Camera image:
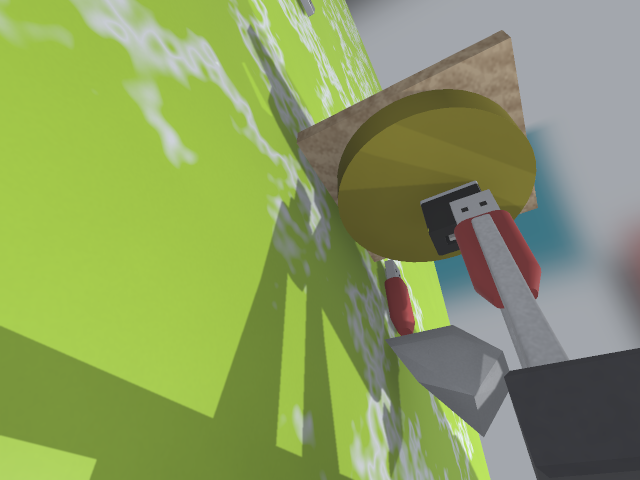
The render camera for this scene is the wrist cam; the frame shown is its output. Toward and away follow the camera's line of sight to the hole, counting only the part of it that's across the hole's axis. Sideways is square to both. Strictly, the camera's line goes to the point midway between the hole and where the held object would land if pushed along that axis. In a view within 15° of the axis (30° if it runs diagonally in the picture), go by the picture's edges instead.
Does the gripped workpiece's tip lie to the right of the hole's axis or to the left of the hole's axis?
Right
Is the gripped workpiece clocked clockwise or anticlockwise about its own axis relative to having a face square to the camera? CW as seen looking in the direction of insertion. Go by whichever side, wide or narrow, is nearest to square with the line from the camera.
Clockwise
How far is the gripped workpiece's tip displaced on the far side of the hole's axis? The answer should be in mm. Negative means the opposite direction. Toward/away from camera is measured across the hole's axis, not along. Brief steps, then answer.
Tip at (470, 200), hole at (463, 235)
Gap along the axis ≈ 0.3 mm
Pushed straight in, it lands at (469, 200)
Its miss has a component of 30.6 px nearer to the camera
Scale that way ≈ 2.15 px/mm
Offset = 30.6 / 2.15 = 14.2 mm
=> -14.2
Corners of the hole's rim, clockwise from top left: (444, 236), (481, 224), (483, 233), (447, 245)
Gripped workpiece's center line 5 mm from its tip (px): (474, 210)
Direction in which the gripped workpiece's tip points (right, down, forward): [0.03, -0.68, 0.74]
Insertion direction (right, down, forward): [0.01, -0.71, 0.71]
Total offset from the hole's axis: 15.3 mm
